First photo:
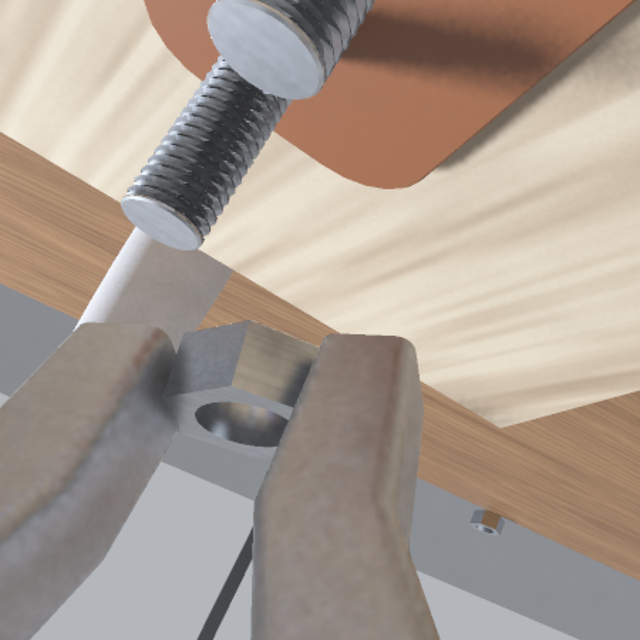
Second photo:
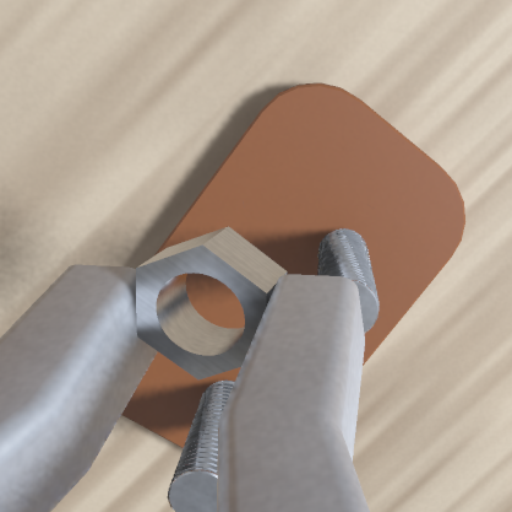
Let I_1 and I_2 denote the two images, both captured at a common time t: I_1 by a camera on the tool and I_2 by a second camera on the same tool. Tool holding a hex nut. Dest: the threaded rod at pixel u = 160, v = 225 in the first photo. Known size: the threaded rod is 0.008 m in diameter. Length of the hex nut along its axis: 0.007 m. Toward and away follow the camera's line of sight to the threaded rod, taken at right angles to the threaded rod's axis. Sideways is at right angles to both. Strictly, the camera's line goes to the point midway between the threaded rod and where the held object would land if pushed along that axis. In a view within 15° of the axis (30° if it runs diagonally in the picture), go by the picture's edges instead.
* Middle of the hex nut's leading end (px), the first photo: (264, 361)
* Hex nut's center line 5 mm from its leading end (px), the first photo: (252, 407)
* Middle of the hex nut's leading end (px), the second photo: (226, 290)
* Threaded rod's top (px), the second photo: (348, 310)
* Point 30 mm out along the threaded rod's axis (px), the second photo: (356, 425)
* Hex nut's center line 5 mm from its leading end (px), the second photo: (207, 308)
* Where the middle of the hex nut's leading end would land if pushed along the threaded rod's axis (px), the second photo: (235, 270)
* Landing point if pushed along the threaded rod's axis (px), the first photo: (301, 292)
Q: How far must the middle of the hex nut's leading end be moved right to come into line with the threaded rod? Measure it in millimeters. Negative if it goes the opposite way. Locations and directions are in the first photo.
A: -14
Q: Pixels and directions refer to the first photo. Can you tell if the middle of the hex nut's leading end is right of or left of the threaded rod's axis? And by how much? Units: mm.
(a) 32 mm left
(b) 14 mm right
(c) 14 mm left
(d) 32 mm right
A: b
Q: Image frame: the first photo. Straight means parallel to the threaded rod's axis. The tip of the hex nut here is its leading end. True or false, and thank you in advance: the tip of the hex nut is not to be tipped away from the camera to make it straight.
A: True
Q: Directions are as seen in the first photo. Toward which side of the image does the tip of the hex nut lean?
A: Left
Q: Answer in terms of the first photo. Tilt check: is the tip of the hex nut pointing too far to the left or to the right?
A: left
